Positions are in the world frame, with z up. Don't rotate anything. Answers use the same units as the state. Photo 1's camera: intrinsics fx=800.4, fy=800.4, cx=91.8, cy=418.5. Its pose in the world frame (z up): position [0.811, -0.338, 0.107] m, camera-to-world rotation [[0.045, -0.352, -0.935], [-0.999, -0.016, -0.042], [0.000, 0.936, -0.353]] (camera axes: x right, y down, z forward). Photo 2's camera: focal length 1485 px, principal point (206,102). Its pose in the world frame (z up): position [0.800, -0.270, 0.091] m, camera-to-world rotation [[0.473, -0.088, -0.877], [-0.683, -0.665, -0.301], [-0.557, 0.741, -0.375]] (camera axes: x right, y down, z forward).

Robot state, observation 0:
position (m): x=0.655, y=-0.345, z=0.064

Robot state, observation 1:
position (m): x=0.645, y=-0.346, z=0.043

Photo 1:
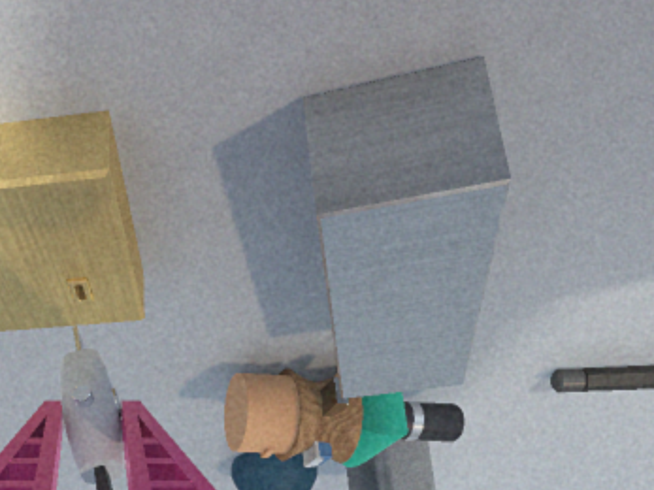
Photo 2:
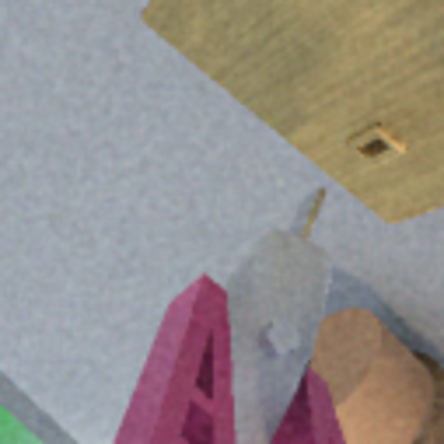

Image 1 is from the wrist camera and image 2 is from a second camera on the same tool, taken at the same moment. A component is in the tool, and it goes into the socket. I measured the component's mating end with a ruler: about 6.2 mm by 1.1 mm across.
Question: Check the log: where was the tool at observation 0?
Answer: x=0.655, y=-0.345, z=0.064
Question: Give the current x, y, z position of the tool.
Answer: x=0.645, y=-0.346, z=0.043
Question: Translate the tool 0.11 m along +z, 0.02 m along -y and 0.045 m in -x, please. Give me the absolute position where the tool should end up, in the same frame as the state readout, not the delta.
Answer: x=0.600, y=-0.366, z=0.153
